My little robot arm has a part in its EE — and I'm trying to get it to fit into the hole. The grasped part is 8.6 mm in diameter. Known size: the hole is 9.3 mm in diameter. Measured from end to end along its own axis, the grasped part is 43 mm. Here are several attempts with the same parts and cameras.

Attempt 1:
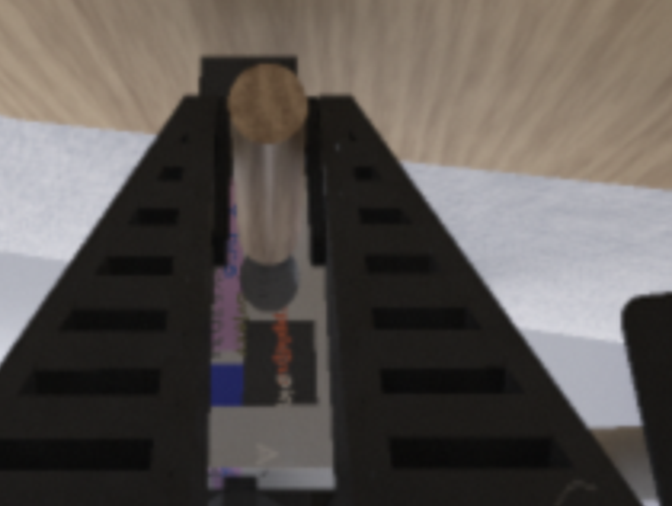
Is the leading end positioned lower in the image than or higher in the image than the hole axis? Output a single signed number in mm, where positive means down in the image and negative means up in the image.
0.0
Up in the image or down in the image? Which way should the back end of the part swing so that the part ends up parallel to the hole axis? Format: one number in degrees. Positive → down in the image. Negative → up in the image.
0
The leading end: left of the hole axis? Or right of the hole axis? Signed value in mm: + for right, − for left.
0.0
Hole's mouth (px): (269, 277)
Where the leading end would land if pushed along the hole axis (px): (269, 277)

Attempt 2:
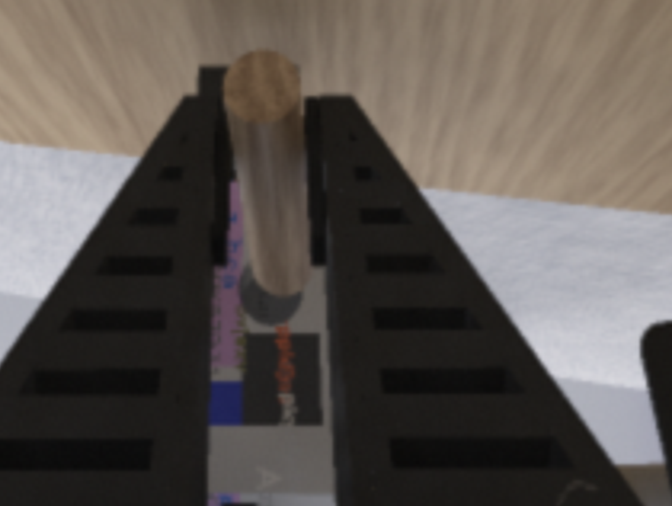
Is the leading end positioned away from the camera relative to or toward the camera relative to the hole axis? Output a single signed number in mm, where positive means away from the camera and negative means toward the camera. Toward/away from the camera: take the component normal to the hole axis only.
-0.5
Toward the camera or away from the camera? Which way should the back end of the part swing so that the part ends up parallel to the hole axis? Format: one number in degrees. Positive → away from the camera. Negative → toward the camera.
-6
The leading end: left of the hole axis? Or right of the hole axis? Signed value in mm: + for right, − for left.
1.7
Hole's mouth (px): (270, 288)
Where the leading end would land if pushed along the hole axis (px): (282, 292)

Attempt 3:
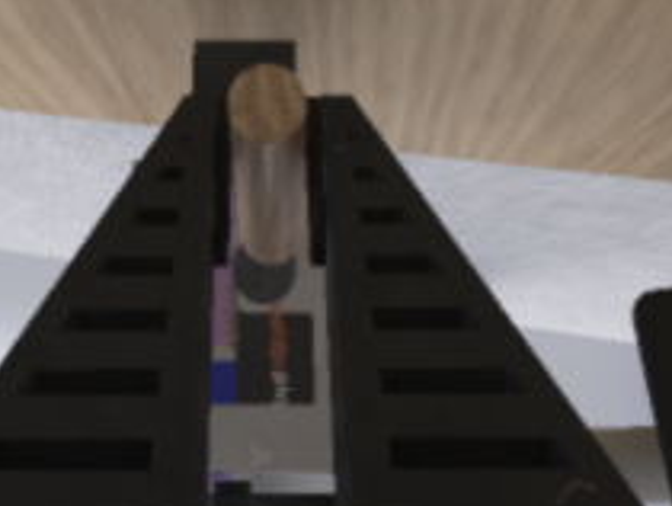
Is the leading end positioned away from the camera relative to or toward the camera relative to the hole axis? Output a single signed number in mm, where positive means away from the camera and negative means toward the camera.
2.0
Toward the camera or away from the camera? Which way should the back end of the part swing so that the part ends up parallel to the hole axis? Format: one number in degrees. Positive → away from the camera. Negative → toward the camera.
0
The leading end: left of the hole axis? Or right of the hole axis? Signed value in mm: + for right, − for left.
1.0
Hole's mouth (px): (264, 267)
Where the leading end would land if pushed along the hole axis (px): (271, 251)

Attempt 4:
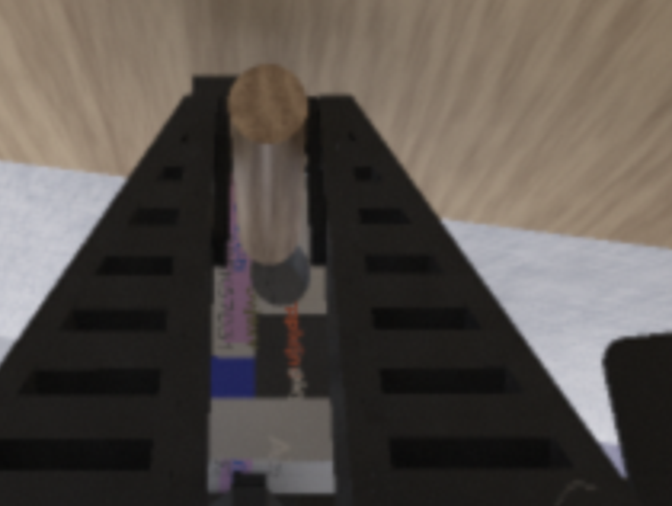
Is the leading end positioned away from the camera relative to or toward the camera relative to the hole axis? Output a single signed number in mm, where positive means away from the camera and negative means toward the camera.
-2.2
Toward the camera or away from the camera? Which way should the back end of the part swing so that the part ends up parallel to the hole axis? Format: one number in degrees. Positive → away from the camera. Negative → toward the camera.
5
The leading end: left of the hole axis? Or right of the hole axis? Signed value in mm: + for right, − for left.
-2.5
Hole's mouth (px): (280, 271)
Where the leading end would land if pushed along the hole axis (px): (261, 283)

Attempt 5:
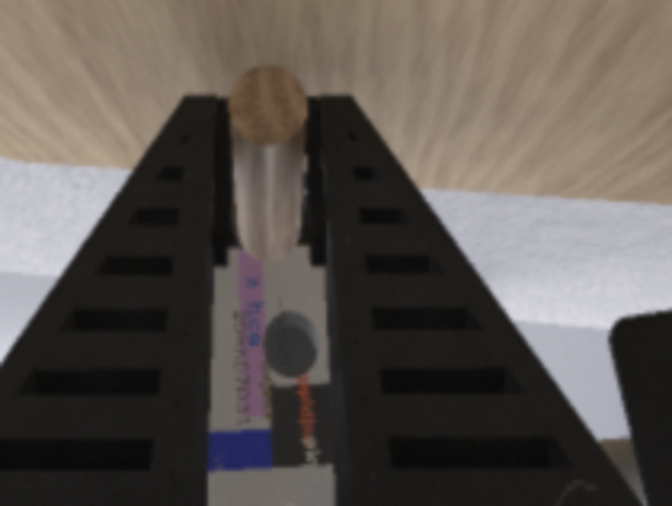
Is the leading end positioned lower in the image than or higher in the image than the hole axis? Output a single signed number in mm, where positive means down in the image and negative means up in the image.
-4.3
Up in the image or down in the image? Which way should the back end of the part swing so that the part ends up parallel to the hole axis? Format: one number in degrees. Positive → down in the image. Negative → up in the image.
0
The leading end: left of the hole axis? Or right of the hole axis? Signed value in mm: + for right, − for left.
-3.5
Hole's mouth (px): (291, 344)
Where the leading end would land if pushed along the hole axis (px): (269, 313)

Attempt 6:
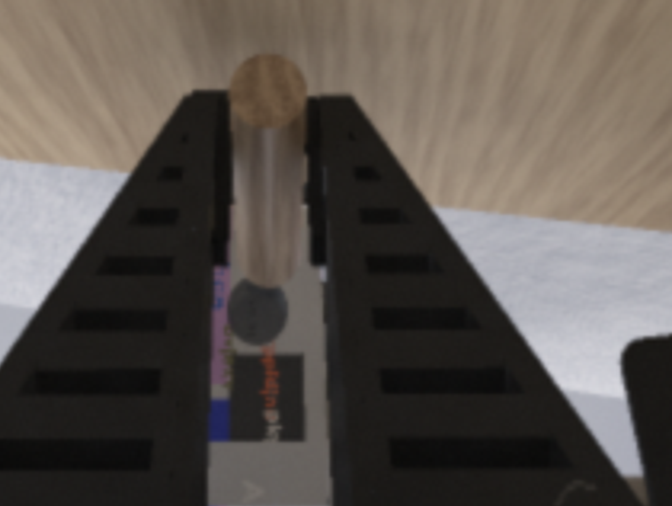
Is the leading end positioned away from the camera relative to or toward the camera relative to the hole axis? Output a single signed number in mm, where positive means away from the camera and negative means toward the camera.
0.1
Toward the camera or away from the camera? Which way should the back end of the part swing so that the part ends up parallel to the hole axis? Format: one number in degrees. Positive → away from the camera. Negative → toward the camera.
-3
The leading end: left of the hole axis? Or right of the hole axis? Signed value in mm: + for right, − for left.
1.8
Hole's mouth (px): (257, 309)
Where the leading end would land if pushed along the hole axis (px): (269, 308)

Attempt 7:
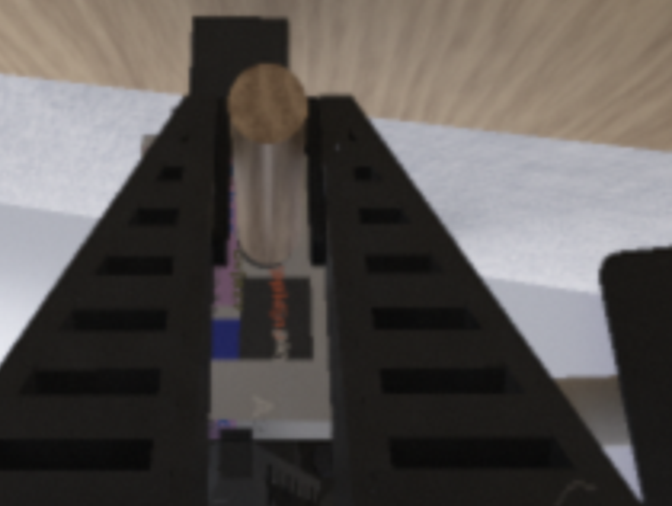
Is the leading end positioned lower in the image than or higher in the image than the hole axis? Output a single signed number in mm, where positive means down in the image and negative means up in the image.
4.2
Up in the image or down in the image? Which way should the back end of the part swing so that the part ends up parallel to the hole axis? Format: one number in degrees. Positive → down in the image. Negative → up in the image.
2
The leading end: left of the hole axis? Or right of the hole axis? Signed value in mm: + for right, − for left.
0.0
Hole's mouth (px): (266, 234)
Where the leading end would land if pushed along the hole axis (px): (265, 266)
